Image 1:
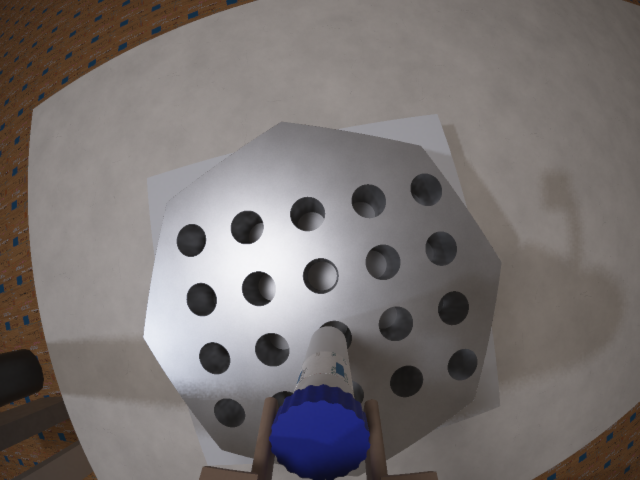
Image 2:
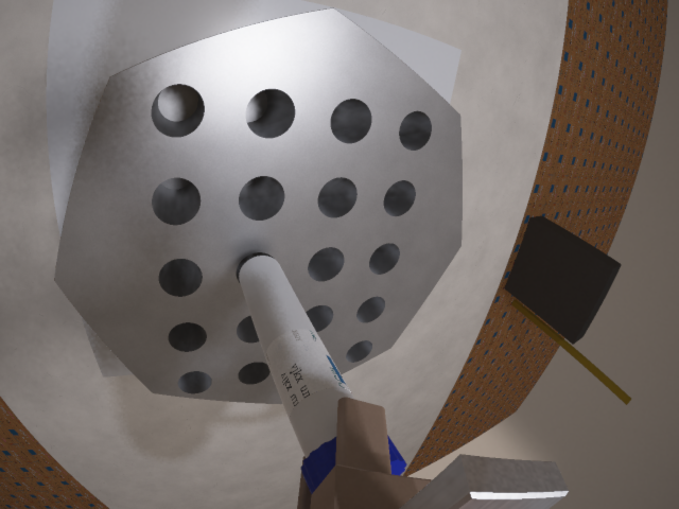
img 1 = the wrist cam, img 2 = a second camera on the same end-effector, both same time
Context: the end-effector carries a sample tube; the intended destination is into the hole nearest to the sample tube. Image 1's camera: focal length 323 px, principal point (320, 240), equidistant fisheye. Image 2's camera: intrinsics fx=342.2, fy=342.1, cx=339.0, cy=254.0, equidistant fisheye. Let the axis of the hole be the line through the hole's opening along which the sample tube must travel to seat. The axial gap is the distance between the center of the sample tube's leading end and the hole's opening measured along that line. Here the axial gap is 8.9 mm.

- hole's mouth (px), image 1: (334, 338)
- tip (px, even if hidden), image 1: (328, 343)
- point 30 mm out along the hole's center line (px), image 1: (334, 348)
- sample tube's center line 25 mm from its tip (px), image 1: (327, 354)
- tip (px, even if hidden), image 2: (259, 273)
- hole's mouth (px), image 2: (257, 271)
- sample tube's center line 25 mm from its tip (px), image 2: (271, 301)
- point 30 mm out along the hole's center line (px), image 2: (272, 304)
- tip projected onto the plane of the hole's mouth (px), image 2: (255, 265)
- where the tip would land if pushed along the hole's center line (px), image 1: (328, 340)
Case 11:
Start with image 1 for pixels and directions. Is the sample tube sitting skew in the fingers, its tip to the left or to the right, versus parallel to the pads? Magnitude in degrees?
right, 2 deg
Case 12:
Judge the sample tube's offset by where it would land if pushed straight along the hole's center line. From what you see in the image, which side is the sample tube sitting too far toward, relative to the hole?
The left
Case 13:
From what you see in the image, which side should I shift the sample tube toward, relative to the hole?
The right
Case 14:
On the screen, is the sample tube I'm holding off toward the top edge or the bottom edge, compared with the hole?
bottom
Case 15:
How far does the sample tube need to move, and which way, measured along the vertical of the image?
1.7 mm toward the top
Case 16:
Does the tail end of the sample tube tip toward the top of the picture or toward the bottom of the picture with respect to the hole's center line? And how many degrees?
down, 2 deg
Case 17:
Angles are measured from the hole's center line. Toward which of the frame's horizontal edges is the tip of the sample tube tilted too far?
Toward the top edge
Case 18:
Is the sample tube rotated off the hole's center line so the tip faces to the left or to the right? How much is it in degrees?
right, 1 deg
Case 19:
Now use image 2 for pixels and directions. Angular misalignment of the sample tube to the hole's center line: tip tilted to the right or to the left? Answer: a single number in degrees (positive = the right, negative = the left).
1
